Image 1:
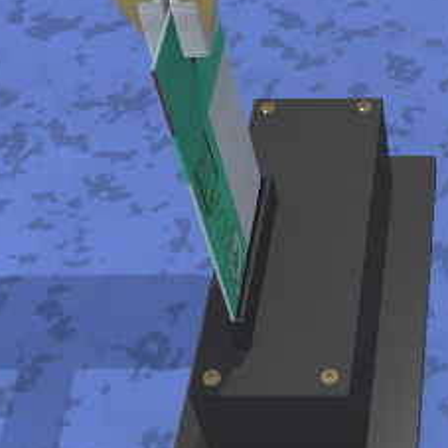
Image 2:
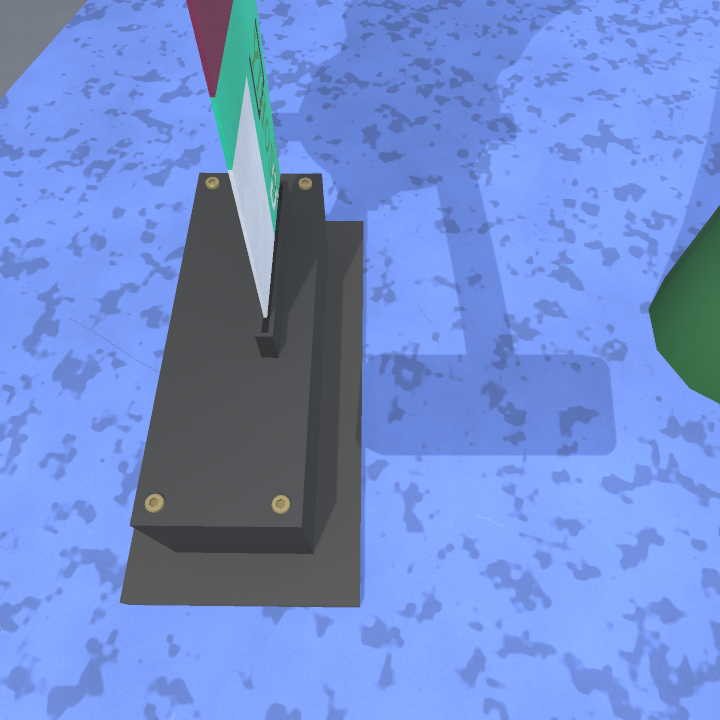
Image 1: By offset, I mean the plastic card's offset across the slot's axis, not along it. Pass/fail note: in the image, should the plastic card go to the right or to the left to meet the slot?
To the right
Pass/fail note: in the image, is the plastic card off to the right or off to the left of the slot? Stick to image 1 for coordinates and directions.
Off to the left
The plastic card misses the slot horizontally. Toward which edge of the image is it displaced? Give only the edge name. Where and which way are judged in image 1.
left
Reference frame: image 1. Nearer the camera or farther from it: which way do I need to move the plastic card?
Farther from it.
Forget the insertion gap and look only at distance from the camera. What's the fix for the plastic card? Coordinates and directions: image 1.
Move it away from the camera.
